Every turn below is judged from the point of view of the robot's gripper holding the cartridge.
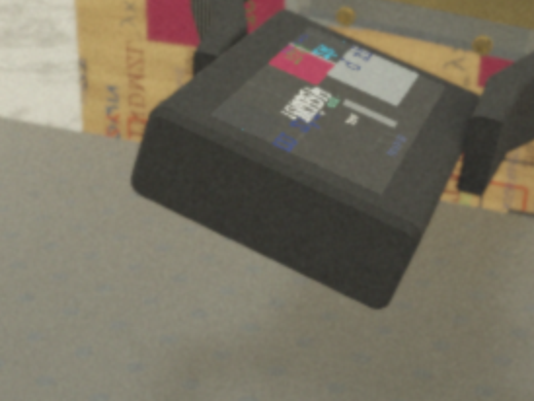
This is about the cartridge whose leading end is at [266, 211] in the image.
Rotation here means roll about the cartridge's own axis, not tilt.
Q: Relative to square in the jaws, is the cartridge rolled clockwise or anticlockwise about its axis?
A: Anticlockwise
